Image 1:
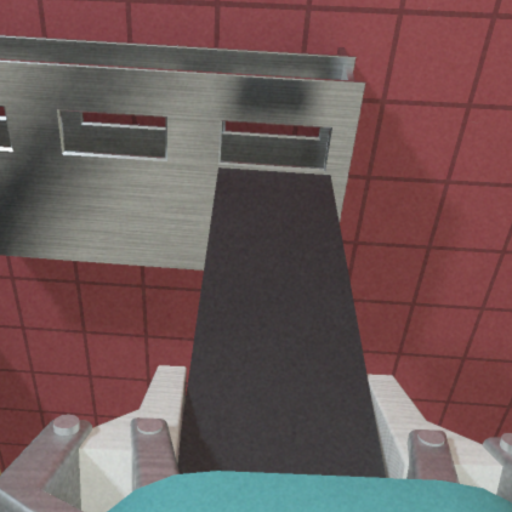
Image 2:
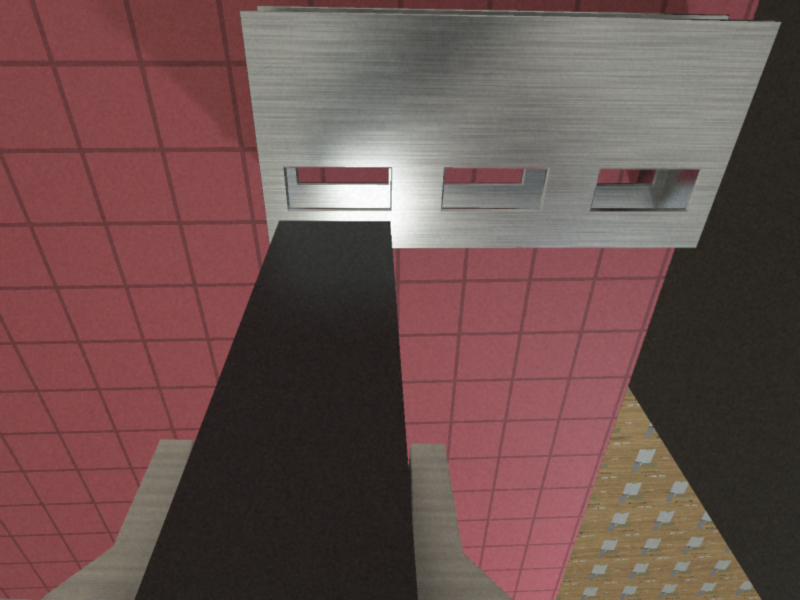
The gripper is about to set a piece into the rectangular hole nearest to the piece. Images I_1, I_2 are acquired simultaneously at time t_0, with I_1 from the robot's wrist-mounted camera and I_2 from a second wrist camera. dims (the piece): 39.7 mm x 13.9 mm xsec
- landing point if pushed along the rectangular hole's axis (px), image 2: [341, 195]
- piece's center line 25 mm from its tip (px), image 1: [273, 225]
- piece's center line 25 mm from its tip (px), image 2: [331, 272]
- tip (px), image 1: [272, 188]

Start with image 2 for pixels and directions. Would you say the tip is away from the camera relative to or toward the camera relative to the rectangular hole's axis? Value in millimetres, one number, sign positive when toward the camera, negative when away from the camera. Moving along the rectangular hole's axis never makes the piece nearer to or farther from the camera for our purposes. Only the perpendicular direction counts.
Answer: -2

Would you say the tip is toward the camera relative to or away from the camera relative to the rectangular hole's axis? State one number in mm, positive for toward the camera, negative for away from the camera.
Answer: -2
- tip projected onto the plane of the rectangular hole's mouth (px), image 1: [272, 140]
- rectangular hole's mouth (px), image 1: [273, 146]
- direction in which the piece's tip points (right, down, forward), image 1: [0.07, -0.59, 0.80]
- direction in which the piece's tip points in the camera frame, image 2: [-0.04, -0.54, 0.84]
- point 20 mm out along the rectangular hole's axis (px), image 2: [336, 207]
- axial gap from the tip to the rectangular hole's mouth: 42 mm
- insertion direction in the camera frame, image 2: [-0.04, -0.54, 0.84]
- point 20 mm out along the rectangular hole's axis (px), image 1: [274, 167]
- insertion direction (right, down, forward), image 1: [0.07, -0.59, 0.80]
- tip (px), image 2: [336, 238]
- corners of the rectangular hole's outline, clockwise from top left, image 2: [285, 168], [390, 168], [390, 209], [289, 209]
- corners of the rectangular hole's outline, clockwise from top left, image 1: [222, 121], [330, 128], [323, 170], [220, 163]
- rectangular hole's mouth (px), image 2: [339, 189]

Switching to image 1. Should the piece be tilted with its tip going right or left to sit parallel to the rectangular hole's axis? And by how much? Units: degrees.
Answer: 0 deg
